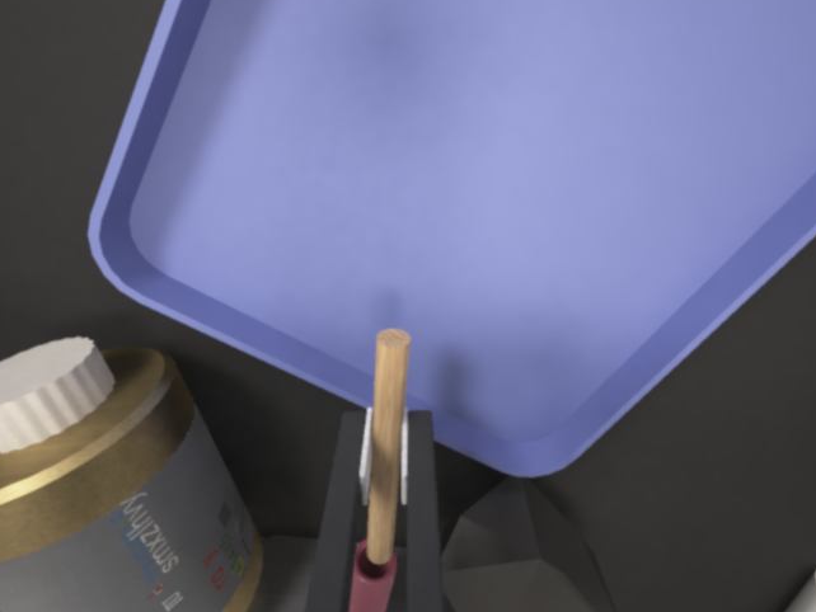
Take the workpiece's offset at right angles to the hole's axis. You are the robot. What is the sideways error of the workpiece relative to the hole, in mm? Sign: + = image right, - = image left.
+0.9 mm

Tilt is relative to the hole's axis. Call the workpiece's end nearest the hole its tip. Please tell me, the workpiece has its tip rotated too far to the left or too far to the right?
Too far to the right.

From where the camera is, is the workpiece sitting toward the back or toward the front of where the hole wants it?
front
